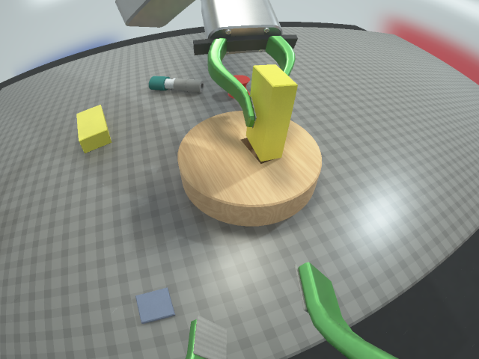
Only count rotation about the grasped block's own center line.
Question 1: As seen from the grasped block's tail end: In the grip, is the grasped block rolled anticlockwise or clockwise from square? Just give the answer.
Anticlockwise
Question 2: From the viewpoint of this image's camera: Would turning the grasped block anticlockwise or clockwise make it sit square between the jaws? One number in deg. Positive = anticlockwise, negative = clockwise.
-7
